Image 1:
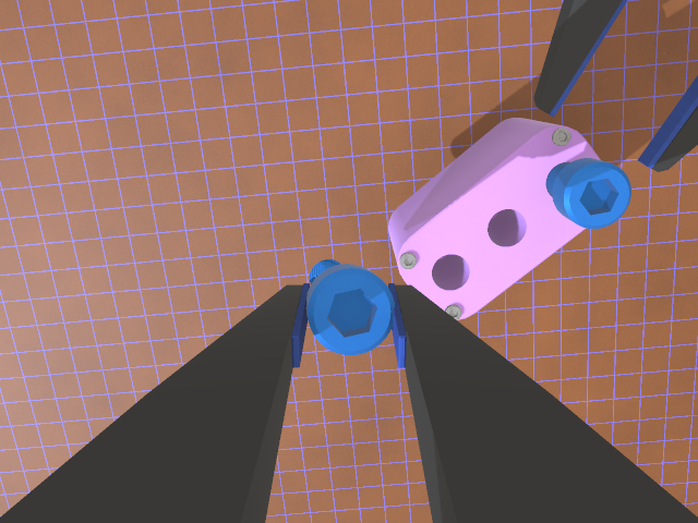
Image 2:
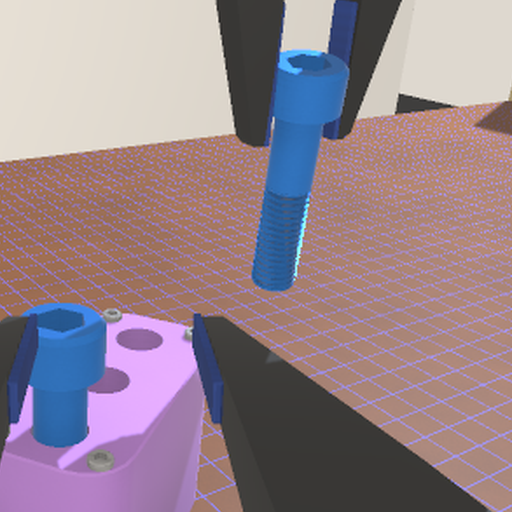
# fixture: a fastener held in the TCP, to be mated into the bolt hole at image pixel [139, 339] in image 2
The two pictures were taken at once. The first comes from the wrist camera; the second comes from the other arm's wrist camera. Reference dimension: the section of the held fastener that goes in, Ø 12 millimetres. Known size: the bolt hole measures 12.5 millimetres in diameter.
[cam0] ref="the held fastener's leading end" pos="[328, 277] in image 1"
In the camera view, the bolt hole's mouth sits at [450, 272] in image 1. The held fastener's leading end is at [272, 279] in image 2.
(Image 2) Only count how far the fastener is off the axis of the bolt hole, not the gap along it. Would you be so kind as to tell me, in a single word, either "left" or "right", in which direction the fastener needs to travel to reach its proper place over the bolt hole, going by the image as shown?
left
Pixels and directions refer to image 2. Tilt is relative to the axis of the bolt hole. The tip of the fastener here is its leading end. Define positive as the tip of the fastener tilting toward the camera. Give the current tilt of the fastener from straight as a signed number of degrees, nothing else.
-13
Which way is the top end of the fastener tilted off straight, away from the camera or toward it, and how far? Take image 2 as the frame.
Toward the camera, 13 degrees
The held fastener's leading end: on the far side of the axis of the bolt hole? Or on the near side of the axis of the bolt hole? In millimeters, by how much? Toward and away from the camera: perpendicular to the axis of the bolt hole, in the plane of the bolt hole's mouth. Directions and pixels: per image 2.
Far side, 21.1 mm
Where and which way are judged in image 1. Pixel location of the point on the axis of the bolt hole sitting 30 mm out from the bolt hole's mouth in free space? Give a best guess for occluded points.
[468, 304]
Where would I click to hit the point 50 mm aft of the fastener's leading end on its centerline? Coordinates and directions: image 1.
[346, 303]
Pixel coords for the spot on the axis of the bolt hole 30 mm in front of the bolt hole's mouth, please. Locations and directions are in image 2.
[145, 232]
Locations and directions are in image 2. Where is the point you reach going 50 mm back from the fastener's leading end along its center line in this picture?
[300, 111]
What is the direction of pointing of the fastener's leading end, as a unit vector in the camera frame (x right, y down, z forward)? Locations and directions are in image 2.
[-0.01, 0.80, 0.60]
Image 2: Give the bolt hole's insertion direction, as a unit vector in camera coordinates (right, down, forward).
[-0.03, 0.91, 0.41]
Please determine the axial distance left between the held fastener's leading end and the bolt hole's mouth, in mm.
11.3 mm
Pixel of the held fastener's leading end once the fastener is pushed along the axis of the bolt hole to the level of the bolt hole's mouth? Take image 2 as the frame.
[267, 316]
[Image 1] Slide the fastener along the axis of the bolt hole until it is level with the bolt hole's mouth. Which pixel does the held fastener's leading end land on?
[329, 267]
